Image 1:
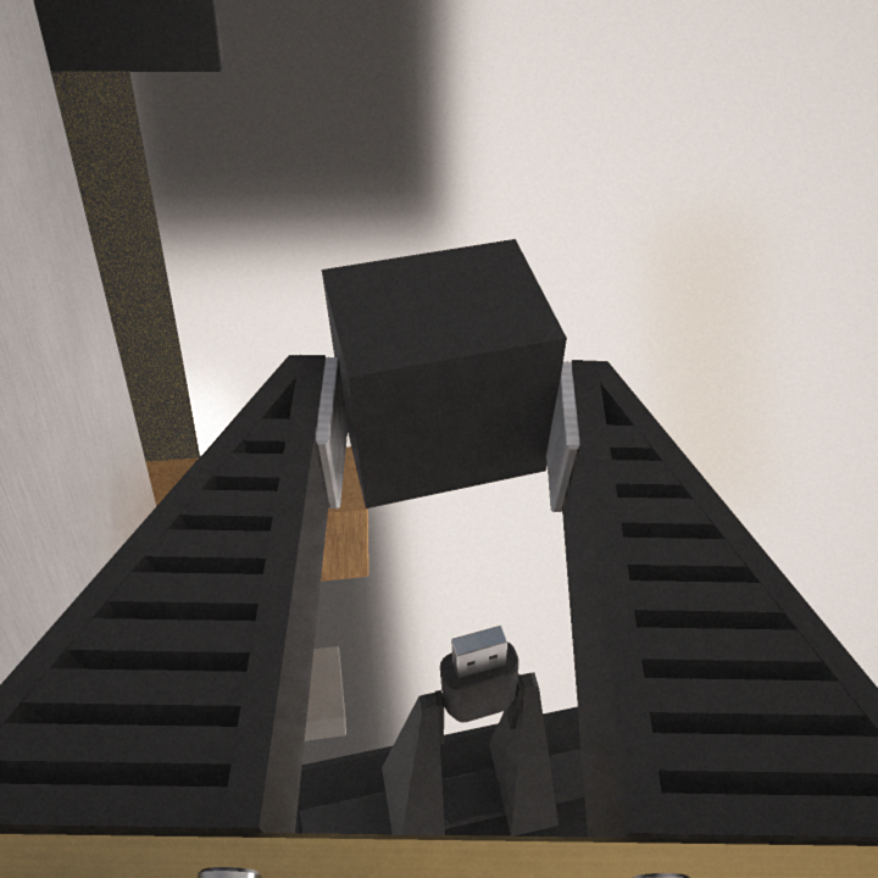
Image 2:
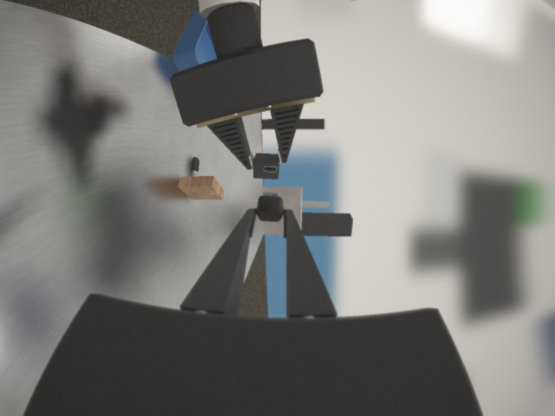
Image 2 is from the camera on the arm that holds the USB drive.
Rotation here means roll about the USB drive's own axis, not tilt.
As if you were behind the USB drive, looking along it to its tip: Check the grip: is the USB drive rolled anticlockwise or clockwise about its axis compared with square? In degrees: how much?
Clockwise, 4 degrees
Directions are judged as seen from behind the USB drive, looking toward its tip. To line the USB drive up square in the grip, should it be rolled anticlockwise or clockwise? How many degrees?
Anticlockwise, 4 degrees
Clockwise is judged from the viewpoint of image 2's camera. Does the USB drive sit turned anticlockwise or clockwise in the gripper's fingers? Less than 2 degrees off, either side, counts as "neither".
Clockwise
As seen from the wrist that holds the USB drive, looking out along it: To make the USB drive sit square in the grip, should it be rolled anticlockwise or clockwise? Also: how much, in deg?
Anticlockwise, 4 degrees
